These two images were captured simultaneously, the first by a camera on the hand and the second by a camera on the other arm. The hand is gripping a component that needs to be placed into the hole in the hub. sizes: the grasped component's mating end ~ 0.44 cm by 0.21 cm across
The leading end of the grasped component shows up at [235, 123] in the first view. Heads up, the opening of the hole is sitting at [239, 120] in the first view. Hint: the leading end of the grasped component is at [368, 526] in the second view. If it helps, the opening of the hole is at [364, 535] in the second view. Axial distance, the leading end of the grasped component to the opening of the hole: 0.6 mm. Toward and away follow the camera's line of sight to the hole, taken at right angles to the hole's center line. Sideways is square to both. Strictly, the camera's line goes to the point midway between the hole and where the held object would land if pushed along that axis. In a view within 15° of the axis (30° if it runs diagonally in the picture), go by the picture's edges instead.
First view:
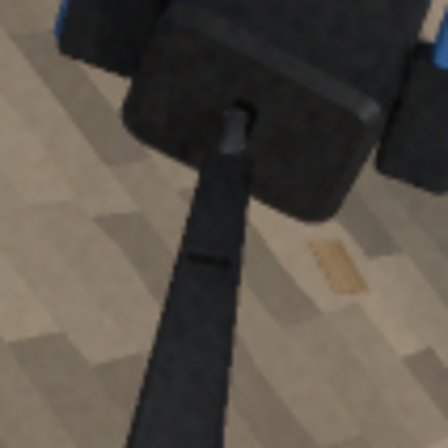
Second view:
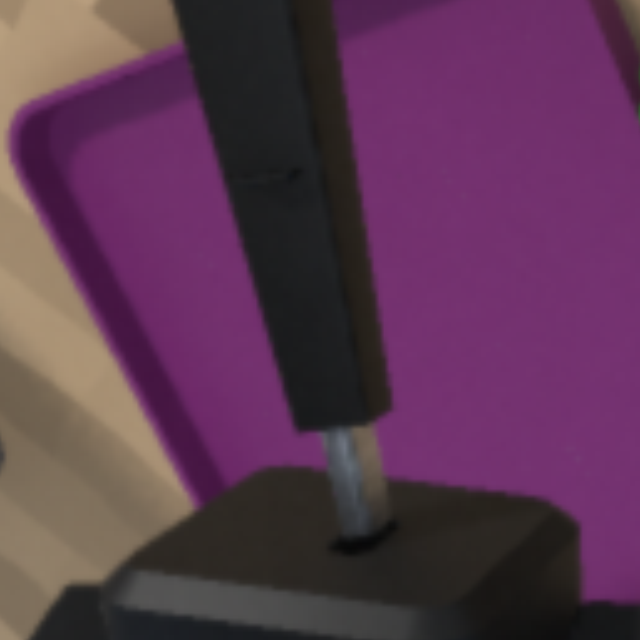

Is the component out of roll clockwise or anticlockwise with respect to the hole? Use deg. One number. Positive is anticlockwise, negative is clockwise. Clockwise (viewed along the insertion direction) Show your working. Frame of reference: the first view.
Across its tip, its midline runs from [225, 121] to [246, 125]
Matched to the hole, that would run from [226, 119] to [245, 127]
So it's rolled about 13° anticlockwise
Answer: 13
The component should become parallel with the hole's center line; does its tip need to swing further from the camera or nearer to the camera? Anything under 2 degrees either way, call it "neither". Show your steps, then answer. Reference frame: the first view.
Tip at [235, 123]
30 mm back along its center line: [195, 339]
If it were straight, that would be at [146, 291]
The difference has a component of 27.8 px further from the camera
At about 8.01 px/mm, that's 27.8 / 8.01 = 3.5 mm
Its rear end leans asin(3.5 / 30) = 7° that way, so its tip points nearer to the camera
Answer: further
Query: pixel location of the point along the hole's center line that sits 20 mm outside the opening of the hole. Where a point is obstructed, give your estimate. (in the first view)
[184, 225]
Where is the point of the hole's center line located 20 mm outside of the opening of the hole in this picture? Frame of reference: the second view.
[333, 238]
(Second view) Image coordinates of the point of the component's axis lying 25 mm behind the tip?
[284, 138]
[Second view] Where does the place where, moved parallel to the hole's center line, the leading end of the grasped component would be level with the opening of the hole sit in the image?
[369, 534]
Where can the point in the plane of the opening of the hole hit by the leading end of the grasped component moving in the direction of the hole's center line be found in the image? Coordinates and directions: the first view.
[237, 120]
